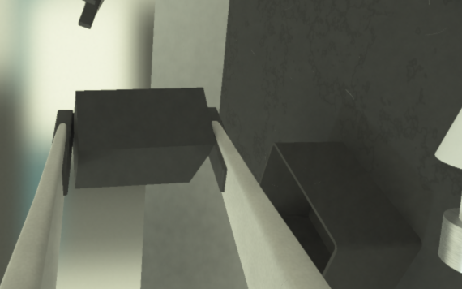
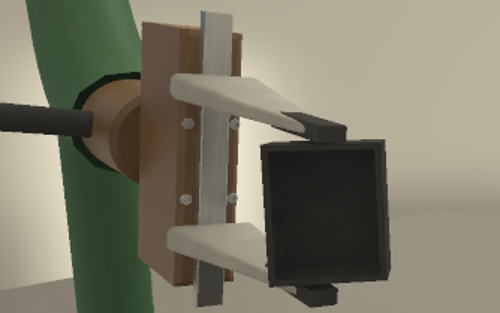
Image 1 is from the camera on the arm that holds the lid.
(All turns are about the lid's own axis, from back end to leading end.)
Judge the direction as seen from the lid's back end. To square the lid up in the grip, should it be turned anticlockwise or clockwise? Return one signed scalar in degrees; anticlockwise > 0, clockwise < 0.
+6.2

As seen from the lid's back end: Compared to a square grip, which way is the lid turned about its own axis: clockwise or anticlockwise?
clockwise

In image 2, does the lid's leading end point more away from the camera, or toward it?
toward

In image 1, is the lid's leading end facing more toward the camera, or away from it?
away

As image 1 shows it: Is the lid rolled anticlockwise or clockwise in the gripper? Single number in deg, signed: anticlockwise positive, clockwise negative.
-6.2
